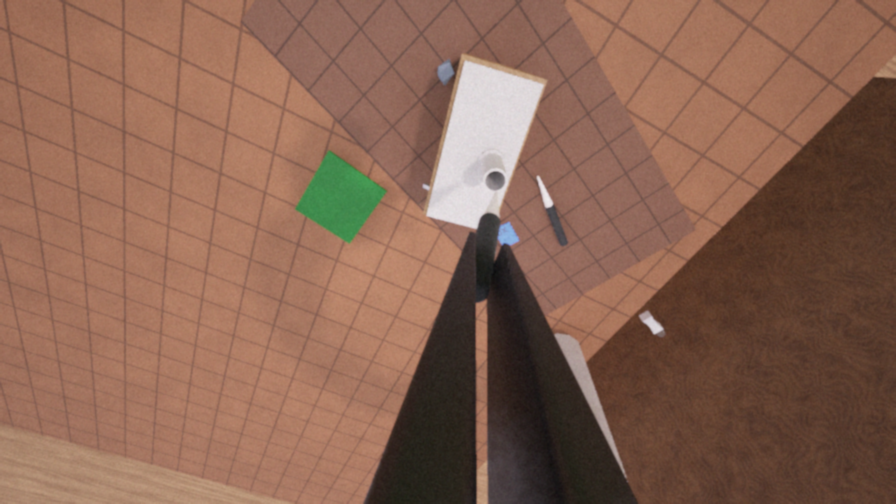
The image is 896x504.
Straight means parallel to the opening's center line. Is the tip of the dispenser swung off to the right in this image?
Yes.
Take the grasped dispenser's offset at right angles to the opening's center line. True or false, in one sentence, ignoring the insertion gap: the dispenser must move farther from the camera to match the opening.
True, it must move farther from the camera.
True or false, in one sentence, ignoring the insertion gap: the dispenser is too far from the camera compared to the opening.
False, it is not too far from the camera.
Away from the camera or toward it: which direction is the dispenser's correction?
Away from the camera.
